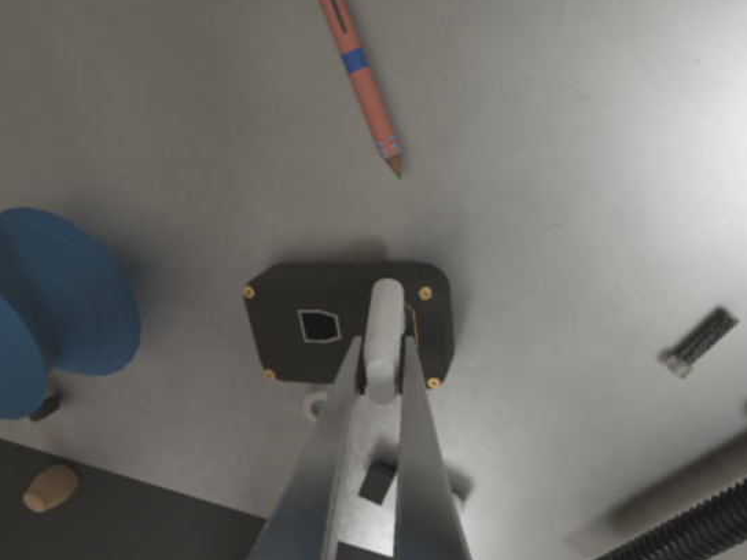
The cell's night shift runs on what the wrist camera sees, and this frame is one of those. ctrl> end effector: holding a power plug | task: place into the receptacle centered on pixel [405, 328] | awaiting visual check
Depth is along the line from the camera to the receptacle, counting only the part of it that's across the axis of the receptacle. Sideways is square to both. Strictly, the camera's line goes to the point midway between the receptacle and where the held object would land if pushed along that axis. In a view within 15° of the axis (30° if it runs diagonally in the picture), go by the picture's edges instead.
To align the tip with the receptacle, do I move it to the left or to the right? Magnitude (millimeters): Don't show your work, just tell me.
13.6 mm right

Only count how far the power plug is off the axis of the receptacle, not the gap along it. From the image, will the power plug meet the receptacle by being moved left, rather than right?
No

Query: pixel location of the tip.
[391, 286]

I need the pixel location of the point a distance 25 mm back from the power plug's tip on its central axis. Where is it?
[386, 327]

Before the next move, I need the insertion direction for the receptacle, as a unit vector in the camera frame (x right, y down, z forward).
[0.23, -0.44, 0.87]

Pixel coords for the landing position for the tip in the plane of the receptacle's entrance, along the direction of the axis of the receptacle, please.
[393, 283]

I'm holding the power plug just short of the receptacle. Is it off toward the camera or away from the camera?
It's off toward the camera.

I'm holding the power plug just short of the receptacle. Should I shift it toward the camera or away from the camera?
I should shift it away from the camera.

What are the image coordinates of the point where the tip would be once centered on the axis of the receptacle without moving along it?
[404, 331]

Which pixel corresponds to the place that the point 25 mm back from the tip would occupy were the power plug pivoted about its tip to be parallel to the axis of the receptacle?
[369, 314]

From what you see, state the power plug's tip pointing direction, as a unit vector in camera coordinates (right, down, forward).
[0.00, -0.61, 0.79]

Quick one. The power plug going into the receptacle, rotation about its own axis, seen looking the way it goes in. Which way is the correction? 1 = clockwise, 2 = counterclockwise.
2

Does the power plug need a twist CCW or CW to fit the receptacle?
It needs a 7° twist CCW.

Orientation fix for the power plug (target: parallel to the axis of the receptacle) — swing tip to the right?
Yes

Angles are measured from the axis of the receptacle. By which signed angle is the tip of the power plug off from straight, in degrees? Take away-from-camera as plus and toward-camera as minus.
-3°

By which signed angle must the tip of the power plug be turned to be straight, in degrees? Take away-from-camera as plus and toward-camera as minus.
+3°

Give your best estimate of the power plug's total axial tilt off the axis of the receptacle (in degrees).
17
